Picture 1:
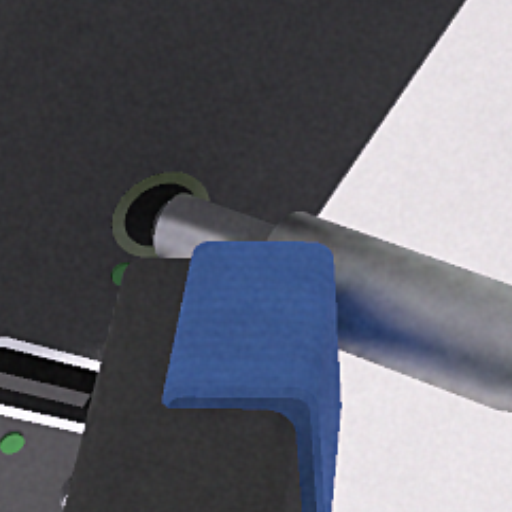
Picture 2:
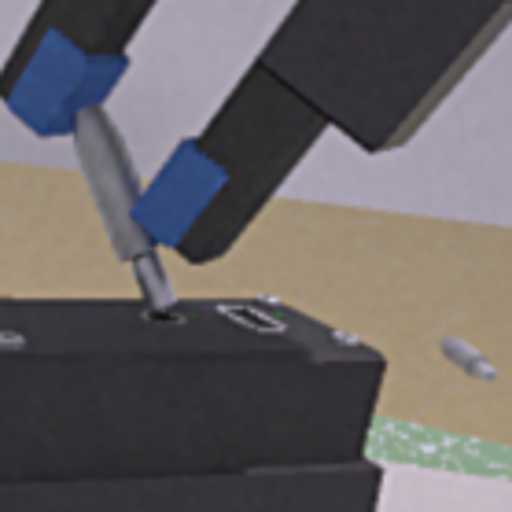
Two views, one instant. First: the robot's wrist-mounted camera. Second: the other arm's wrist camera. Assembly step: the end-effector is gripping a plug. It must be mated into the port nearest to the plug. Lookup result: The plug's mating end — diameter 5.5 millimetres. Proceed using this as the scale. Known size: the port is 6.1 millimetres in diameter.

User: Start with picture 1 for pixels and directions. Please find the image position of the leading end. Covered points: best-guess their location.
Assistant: [166, 223]
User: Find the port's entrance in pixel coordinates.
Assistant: [161, 214]
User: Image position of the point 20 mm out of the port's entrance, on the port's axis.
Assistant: [259, 368]
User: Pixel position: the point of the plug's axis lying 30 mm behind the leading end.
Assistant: [505, 347]
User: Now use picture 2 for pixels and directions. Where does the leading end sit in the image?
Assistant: [164, 311]
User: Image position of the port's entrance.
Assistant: [163, 317]
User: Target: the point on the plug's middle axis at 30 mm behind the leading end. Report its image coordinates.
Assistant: [102, 153]
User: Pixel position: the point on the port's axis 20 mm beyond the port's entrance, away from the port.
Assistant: [183, 205]
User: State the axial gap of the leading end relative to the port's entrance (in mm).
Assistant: 1.2 mm
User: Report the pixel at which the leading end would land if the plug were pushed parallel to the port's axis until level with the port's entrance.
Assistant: [163, 317]
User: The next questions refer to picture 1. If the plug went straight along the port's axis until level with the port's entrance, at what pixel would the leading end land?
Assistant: [161, 215]
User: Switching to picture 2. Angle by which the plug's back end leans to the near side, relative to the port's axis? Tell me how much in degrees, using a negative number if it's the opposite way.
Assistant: -13
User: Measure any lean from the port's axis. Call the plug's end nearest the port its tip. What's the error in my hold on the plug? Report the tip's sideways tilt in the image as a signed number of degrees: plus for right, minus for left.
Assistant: 31°
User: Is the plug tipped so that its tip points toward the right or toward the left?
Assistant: Its tip points toward the right.
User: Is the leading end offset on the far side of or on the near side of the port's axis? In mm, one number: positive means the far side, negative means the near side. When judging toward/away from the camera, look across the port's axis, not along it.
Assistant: 0.0
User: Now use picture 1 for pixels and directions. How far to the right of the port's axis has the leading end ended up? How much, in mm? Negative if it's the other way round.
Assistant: 0.0
